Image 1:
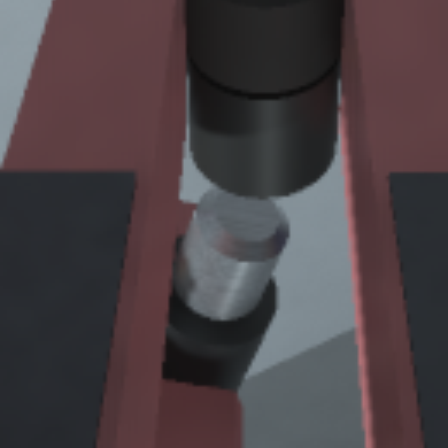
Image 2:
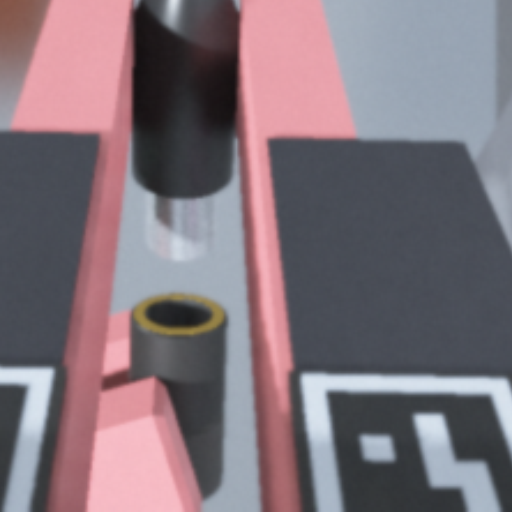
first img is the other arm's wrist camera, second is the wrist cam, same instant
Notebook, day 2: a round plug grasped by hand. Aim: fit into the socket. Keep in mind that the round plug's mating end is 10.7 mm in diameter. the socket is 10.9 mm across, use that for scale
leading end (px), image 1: [246, 212]
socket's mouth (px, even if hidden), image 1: [263, 142]
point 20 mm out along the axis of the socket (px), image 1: [262, 260]
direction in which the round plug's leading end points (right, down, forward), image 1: [0.29, -0.75, -0.60]
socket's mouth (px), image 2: [178, 313]
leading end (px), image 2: [180, 246]
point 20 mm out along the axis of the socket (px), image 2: [182, 189]
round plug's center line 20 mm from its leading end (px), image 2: [183, 134]
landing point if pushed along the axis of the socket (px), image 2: [179, 318]
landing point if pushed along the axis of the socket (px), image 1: [246, 142]
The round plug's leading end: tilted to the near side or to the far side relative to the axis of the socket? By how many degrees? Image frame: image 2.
16° to the far side
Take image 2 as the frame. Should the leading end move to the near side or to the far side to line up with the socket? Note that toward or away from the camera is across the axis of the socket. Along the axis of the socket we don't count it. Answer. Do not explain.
far side
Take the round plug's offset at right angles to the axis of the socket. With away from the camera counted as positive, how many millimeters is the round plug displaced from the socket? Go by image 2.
-2 mm
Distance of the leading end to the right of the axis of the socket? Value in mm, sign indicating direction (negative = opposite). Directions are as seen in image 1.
-2
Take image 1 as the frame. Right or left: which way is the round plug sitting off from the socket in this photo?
left
